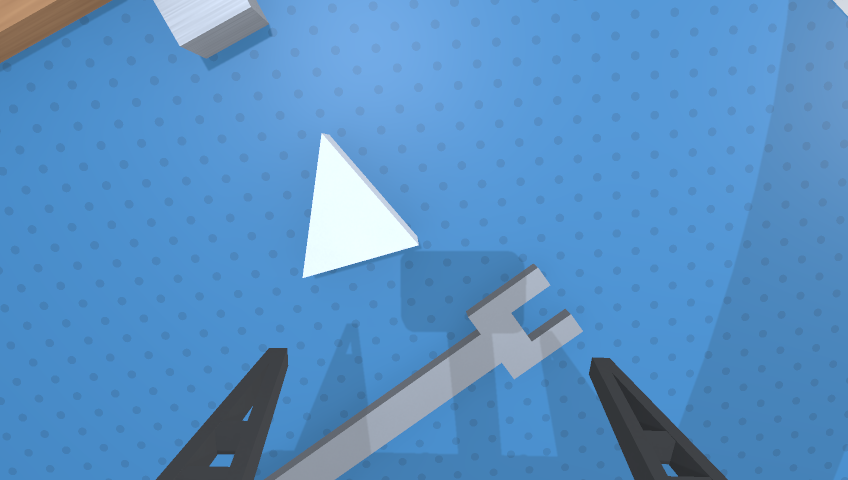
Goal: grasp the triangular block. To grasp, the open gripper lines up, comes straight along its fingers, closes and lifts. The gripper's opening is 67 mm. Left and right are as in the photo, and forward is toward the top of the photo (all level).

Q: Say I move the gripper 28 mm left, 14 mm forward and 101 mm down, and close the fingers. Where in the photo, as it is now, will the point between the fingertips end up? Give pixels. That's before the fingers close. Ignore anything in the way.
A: (351, 236)

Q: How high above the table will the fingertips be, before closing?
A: 5 mm

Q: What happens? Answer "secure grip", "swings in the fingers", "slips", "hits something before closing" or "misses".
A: secure grip

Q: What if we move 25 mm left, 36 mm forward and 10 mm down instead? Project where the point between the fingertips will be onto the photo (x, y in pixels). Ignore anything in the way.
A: (329, 195)

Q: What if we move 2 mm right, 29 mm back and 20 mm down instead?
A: (443, 439)

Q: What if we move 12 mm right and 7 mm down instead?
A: (490, 350)
